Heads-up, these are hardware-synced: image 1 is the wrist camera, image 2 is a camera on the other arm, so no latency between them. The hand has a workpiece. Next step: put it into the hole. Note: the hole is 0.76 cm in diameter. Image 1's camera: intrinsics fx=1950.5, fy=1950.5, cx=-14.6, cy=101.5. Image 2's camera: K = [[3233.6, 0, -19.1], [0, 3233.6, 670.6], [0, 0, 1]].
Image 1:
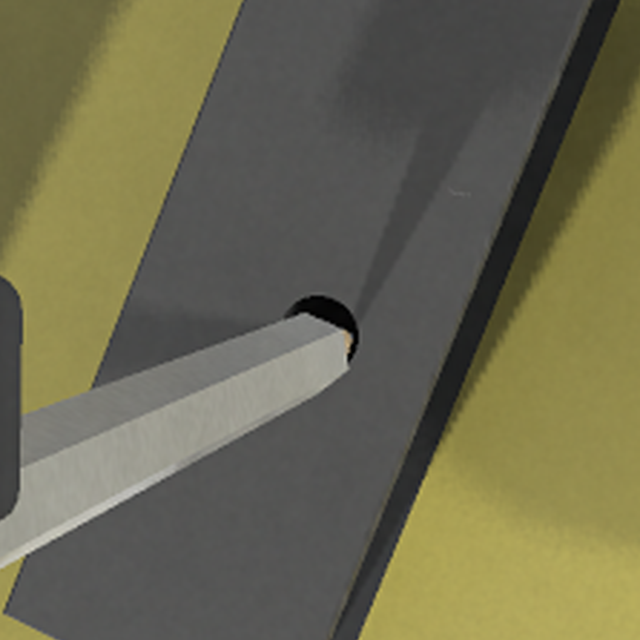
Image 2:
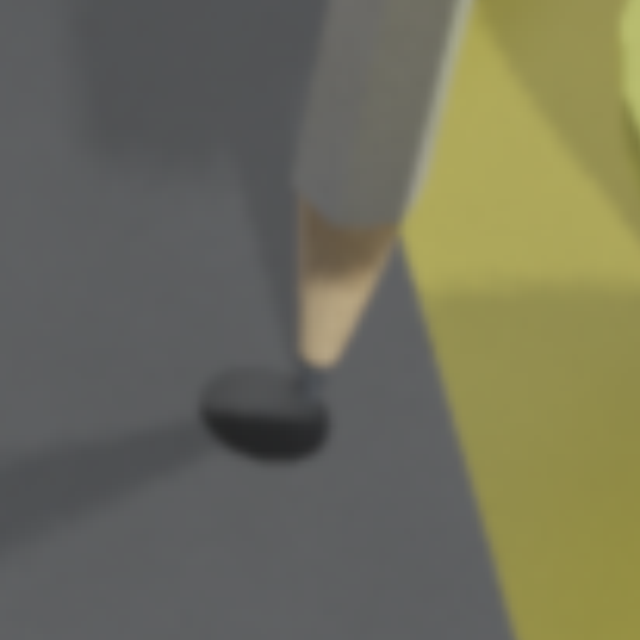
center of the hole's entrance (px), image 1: (318, 335)
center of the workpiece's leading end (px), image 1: (348, 336)
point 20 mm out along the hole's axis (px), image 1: (290, 358)
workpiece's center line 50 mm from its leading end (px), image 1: (208, 400)
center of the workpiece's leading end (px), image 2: (307, 400)
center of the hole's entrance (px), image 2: (264, 414)
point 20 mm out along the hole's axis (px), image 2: (355, 137)
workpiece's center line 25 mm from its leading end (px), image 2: (387, 56)
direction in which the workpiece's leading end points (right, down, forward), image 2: [-0.08, 0.62, 0.78]
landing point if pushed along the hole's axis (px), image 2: (306, 403)
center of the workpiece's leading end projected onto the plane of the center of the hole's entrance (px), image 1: (348, 336)
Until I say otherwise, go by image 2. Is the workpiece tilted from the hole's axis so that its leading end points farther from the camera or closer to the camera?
farther
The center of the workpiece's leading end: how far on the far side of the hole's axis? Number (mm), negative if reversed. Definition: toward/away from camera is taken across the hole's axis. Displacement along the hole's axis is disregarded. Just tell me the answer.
1.9
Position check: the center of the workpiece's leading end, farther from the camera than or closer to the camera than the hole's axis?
farther
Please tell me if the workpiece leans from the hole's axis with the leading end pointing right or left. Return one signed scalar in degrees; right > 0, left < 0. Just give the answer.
4.1
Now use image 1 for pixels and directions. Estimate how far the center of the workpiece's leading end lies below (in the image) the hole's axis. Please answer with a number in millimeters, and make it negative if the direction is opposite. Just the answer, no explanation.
0.0
